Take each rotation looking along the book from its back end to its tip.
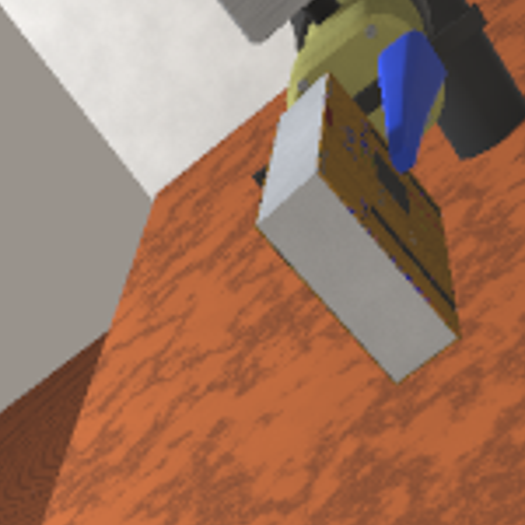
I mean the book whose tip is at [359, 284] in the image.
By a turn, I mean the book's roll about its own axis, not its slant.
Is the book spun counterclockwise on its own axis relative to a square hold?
No
